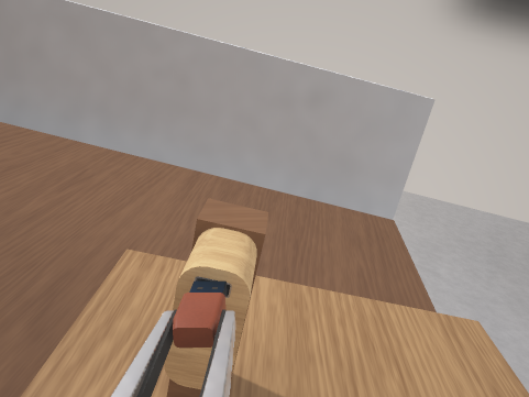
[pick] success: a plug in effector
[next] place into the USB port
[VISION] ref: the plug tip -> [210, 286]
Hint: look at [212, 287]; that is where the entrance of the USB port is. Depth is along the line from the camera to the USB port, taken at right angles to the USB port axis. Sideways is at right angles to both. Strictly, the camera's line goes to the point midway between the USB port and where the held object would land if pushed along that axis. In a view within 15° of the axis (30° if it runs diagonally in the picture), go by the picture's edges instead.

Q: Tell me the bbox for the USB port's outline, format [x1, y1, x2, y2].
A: [194, 277, 230, 297]
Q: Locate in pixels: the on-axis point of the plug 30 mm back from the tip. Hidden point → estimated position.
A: [195, 331]
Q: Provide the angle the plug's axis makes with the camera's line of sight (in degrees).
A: 30°
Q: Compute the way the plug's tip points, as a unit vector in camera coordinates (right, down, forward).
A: [0.00, -0.42, 0.91]
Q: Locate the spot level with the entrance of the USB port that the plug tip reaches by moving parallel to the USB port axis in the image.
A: [211, 284]
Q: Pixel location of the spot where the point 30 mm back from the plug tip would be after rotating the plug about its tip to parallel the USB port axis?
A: [195, 331]
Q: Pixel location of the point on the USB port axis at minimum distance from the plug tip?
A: [211, 289]
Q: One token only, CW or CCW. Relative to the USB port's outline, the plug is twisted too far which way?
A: CCW
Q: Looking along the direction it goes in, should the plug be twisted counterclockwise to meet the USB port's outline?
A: No.
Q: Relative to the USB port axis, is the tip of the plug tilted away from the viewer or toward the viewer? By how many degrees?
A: 0°
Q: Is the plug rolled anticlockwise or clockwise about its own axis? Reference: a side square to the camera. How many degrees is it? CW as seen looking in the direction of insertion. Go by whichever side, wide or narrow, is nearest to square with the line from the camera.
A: anticlockwise, 20°
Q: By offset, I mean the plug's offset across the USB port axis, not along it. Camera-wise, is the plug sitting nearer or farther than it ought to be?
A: nearer
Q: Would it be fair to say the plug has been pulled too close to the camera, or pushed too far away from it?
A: pulled
